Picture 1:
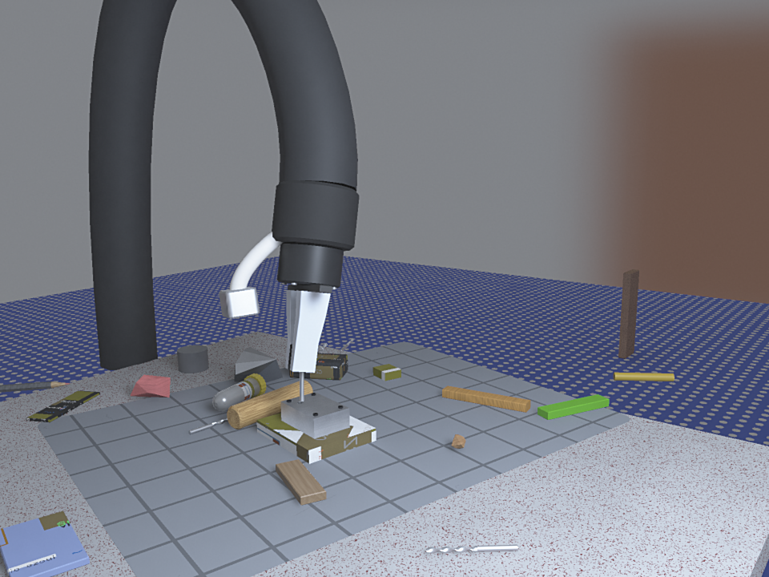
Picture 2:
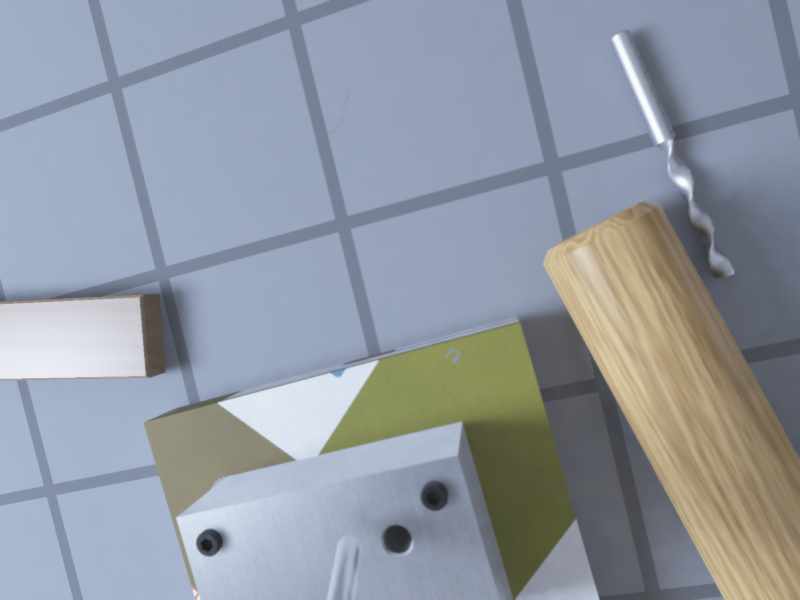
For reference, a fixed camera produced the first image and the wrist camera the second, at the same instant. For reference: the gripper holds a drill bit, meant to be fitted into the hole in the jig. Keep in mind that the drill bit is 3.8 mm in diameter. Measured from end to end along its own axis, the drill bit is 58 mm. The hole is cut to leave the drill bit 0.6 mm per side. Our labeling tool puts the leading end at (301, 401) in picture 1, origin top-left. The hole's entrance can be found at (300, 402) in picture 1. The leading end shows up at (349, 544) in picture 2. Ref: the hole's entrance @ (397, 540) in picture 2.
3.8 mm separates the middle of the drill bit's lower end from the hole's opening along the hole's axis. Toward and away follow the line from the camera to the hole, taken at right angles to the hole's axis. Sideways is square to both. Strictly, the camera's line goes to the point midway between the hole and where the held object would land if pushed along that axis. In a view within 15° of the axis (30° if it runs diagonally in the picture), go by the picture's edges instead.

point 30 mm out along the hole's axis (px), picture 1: (299, 370)
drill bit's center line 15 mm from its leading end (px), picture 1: (301, 384)
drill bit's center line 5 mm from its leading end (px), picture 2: (346, 565)
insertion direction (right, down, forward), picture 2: [0.17, -0.06, 0.98]
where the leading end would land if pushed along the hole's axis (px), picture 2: (355, 532)
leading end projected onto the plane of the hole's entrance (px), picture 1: (301, 405)

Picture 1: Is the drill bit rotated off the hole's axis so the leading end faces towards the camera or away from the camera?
towards

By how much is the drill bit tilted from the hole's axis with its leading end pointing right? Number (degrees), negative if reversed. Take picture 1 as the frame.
-2

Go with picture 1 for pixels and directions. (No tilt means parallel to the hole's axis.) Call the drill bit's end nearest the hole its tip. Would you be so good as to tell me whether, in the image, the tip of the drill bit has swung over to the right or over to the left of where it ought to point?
It has swung 2° over to the left.

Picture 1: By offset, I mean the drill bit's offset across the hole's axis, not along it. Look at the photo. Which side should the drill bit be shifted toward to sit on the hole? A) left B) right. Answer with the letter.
A

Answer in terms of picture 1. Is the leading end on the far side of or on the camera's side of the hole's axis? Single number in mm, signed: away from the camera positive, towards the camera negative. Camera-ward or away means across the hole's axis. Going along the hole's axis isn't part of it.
-7

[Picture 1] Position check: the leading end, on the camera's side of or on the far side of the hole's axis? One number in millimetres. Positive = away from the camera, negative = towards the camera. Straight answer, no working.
-7
